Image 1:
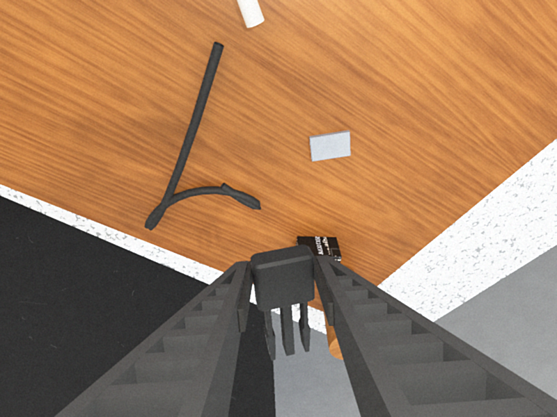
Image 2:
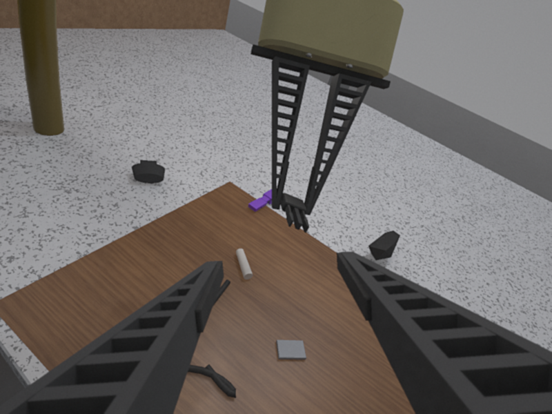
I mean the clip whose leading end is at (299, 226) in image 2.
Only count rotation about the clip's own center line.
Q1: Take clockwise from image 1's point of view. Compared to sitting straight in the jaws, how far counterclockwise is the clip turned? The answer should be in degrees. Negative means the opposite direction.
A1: 12
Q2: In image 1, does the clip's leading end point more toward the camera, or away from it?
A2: Away
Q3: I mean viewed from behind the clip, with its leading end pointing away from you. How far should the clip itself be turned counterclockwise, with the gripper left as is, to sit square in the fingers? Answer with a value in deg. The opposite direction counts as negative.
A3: -12
